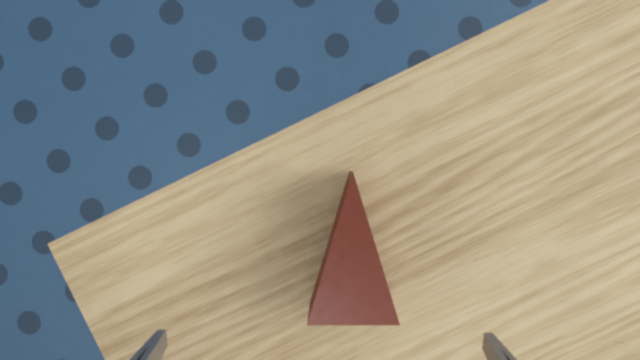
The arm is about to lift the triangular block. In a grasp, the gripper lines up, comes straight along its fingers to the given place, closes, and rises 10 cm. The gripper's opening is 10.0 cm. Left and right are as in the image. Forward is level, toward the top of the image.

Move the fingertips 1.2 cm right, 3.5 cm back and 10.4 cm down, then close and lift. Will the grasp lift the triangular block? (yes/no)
no

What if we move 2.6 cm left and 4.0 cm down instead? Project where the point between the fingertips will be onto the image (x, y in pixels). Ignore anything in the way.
[259, 302]

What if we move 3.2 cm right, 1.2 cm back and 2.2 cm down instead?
[412, 351]
